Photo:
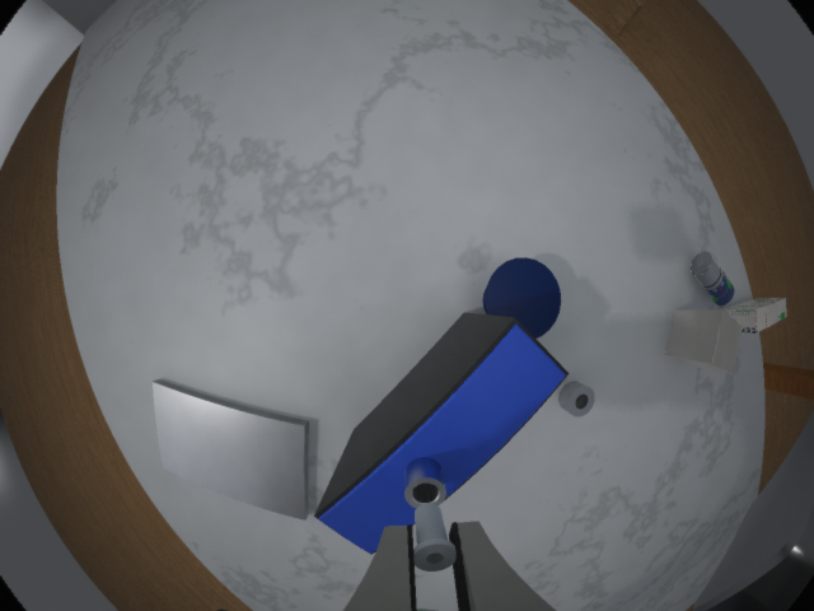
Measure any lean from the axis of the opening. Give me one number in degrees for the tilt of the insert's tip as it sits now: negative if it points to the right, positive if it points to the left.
+2°
